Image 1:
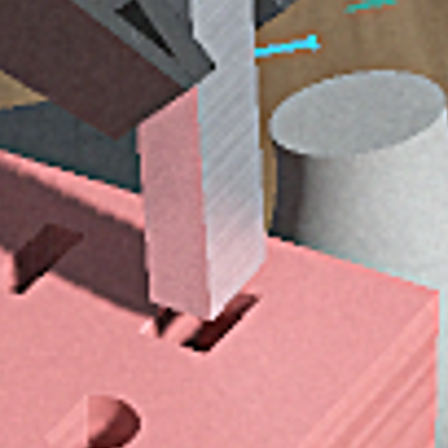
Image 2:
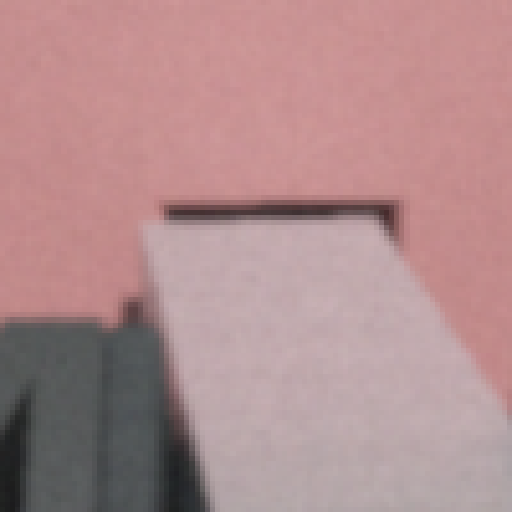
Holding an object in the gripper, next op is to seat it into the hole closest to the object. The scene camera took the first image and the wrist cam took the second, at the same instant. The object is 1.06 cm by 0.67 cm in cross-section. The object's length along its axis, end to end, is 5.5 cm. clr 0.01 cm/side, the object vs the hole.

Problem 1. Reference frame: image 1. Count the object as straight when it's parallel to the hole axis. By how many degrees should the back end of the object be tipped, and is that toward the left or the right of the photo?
2.3°, toward the right.
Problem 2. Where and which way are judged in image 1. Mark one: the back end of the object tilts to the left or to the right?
left
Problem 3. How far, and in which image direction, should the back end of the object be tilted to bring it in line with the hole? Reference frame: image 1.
2.3° to the right
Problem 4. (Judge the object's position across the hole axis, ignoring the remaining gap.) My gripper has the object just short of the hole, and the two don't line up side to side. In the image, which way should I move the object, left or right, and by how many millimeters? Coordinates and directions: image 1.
Left, 0.7 mm
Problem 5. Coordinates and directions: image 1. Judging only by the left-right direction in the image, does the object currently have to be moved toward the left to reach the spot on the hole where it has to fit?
Yes
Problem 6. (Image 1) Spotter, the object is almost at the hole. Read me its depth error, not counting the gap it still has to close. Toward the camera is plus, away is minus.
-0.9 mm
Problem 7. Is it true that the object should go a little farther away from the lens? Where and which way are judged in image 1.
No
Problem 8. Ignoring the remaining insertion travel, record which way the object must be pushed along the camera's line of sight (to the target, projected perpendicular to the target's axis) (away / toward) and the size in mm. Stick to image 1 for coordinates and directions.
Toward, 0.9 mm
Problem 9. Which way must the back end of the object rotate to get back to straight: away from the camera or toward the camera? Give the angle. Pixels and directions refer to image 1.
Away from the camera, 3.4°
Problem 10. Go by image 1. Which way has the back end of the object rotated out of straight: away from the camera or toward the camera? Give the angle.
Toward the camera, 3.4°
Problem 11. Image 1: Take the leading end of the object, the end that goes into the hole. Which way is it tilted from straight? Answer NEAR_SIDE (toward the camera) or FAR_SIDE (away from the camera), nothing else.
FAR_SIDE
